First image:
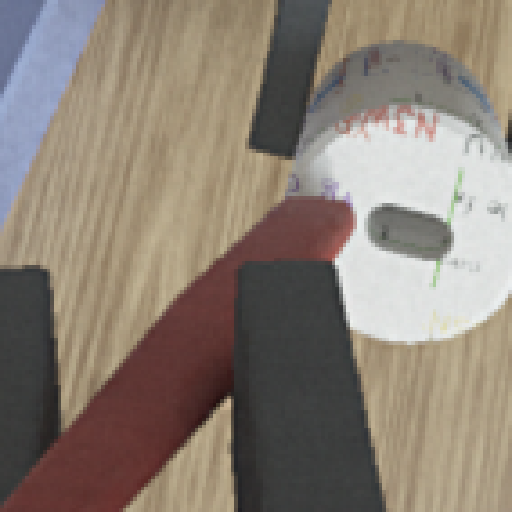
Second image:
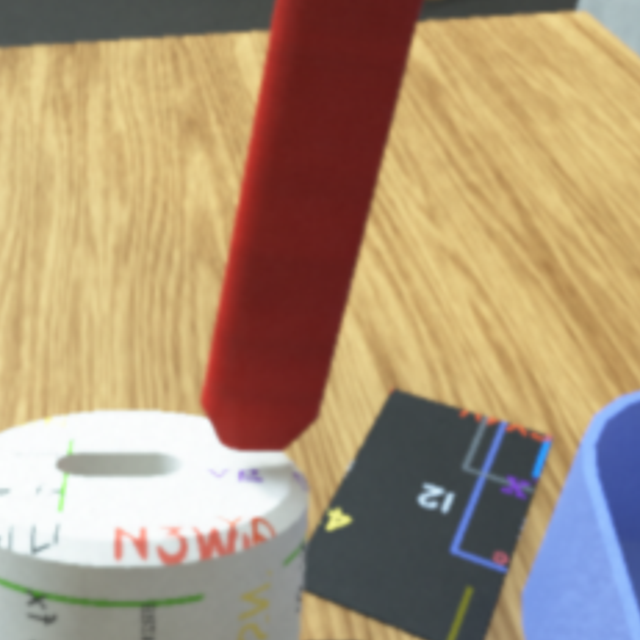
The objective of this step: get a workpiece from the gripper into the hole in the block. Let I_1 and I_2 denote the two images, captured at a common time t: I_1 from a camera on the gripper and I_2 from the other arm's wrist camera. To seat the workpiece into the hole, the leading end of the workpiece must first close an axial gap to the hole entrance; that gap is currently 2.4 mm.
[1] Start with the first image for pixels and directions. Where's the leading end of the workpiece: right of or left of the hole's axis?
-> Left
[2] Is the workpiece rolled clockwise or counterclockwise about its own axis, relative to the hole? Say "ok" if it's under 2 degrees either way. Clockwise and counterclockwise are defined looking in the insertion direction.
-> Counterclockwise
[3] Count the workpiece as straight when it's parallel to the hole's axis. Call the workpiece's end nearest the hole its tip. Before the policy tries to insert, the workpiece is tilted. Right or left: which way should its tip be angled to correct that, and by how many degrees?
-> Left, 6.9 degrees
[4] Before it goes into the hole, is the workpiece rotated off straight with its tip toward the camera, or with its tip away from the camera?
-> It's rotated with its tip away from the camera.
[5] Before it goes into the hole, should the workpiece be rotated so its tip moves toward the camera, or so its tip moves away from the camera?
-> It should be rotated so its tip moves toward the camera.
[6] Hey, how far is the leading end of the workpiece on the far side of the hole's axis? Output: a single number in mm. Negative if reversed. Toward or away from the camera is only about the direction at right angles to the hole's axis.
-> -2.5
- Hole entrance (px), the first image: (409, 232)
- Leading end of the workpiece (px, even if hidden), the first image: (320, 213)
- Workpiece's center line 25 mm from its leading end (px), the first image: (288, 249)
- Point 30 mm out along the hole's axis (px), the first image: (413, 314)
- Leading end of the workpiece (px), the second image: (252, 443)
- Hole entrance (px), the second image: (119, 463)
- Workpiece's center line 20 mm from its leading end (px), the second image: (293, 254)
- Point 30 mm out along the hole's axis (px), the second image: (118, 165)
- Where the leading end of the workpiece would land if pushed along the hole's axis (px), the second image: (251, 464)
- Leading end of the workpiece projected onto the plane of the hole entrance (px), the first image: (320, 208)
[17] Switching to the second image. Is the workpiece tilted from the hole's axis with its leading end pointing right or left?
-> Left
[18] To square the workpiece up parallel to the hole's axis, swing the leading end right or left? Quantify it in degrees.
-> 8.3 degrees right
